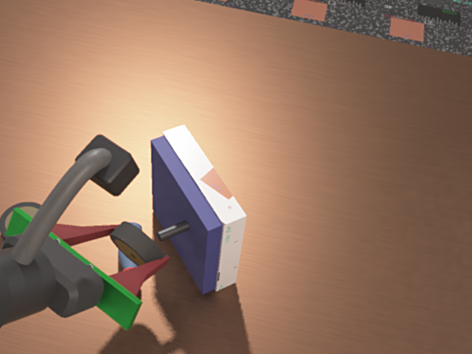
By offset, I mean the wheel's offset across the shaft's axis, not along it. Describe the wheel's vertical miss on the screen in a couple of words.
Too far up
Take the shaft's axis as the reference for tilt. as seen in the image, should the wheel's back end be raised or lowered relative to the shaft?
it should be raised.
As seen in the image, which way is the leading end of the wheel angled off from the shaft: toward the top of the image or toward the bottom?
top
